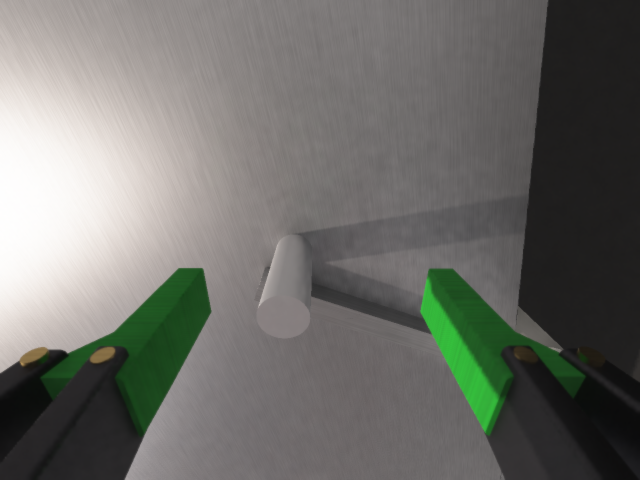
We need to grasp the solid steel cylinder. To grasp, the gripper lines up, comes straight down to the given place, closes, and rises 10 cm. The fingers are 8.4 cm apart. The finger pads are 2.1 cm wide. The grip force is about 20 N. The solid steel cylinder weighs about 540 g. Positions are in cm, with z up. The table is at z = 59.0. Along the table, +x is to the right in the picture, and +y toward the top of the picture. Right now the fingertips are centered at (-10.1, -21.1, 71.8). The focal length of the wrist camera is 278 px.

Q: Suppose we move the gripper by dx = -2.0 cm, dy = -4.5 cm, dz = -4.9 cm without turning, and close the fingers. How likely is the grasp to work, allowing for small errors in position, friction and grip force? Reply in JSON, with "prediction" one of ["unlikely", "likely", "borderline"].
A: {"prediction": "likely"}

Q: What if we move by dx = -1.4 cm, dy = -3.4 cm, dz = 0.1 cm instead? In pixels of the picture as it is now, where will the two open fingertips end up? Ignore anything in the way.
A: (187, 358) and (381, 358)

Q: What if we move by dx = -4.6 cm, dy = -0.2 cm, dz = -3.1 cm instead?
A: (136, 258) and (308, 258)

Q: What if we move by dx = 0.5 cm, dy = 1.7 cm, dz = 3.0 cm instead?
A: (174, 301) and (491, 301)

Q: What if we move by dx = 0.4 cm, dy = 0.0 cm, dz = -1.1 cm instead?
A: (227, 276) and (425, 276)

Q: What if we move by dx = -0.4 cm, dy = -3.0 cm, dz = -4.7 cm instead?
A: (238, 288) and (382, 288)

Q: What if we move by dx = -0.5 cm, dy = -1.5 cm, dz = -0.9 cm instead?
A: (209, 307) and (401, 307)

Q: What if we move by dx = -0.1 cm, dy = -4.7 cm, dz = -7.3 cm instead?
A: (255, 287) and (375, 287)

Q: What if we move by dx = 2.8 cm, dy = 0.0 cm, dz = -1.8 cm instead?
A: (285, 268) and (473, 268)
